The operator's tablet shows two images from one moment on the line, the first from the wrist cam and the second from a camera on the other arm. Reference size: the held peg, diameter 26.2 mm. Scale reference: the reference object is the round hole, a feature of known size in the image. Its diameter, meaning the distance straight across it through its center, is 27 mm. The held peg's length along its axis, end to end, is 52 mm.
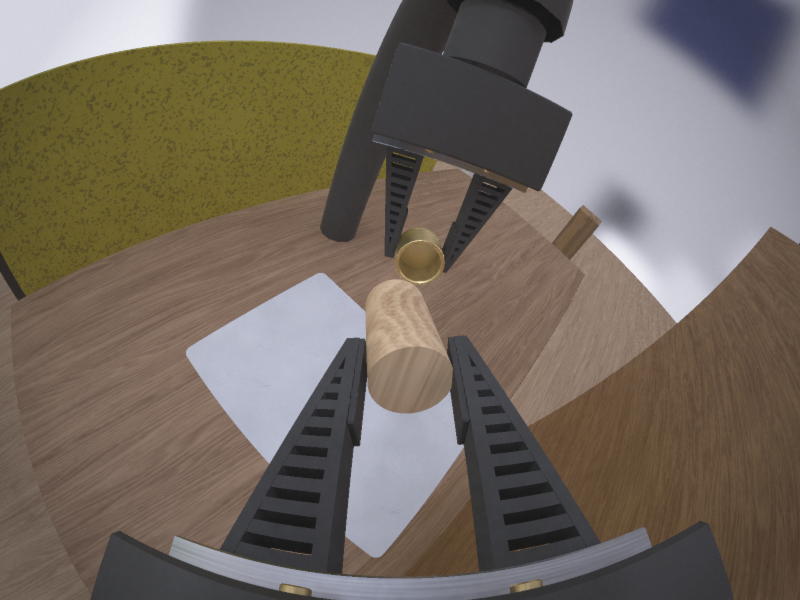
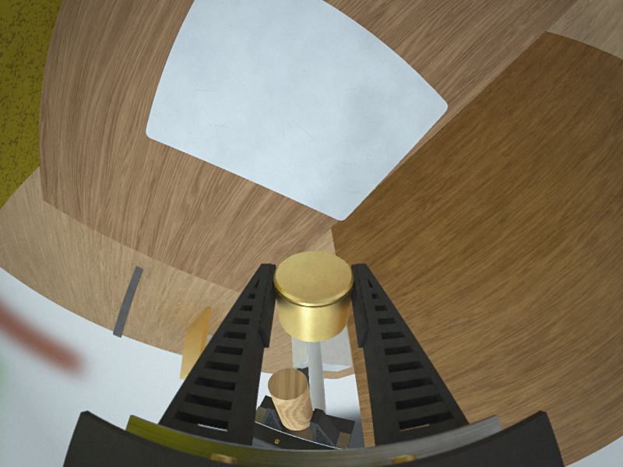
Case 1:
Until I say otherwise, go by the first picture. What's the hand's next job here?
Swing the held peg's rear end 6.9 degrees left and 7.1 degrees away from the camera, pivoting on its tip. Move the held peg 14 mm right and 11 mm away from the camera. Then guide it straight in.
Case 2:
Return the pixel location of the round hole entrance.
(420, 263)
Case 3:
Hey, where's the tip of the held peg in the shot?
(394, 307)
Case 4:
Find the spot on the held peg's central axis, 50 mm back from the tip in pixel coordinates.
(410, 378)
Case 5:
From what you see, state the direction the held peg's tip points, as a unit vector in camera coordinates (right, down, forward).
[-0.12, -0.41, 0.91]
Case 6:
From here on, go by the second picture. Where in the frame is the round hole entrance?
(313, 314)
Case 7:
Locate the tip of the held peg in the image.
(287, 383)
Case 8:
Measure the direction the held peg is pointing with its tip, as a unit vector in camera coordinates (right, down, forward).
[-0.07, -0.93, -0.36]
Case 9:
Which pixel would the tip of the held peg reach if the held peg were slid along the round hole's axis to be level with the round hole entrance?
(275, 323)
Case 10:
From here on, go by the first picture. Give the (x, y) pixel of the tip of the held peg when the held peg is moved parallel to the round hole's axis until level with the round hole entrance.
(397, 248)
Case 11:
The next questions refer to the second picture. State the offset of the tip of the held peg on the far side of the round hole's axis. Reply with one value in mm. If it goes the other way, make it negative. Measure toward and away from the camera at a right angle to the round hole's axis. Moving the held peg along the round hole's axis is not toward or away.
-4
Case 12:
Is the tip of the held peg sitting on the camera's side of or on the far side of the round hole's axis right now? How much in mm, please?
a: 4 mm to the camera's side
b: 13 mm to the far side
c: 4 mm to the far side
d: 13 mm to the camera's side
a
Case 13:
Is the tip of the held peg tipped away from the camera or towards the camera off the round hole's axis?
away
